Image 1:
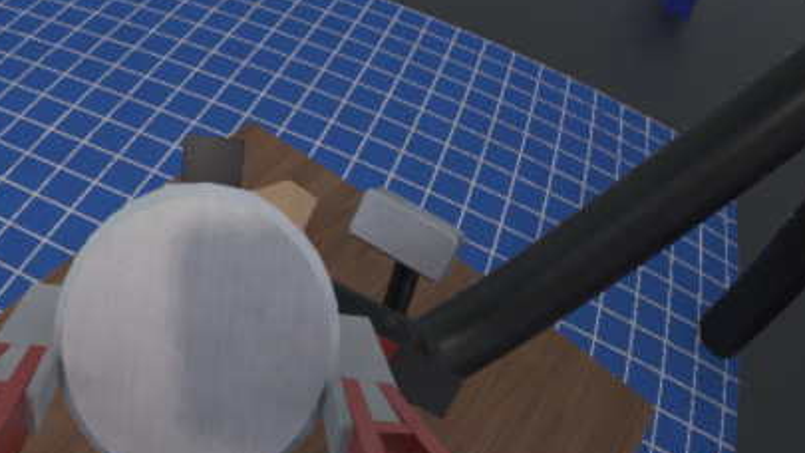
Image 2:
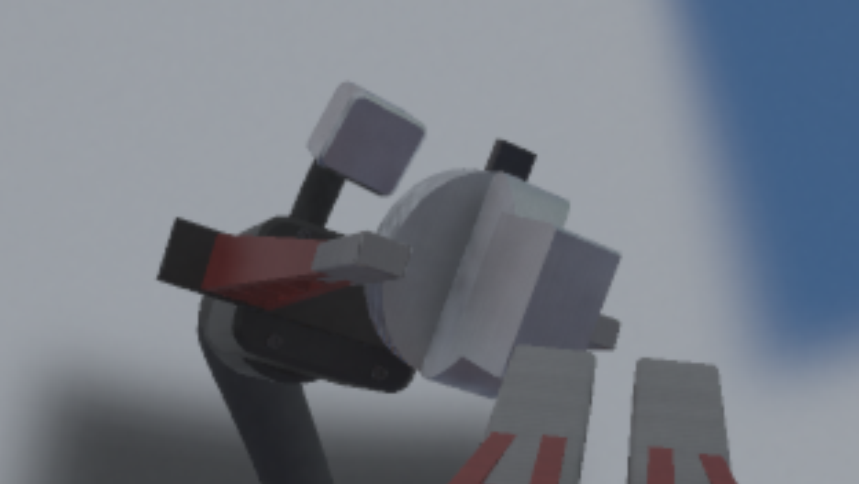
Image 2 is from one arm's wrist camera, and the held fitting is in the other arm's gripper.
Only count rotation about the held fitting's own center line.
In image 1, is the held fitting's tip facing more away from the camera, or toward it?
away
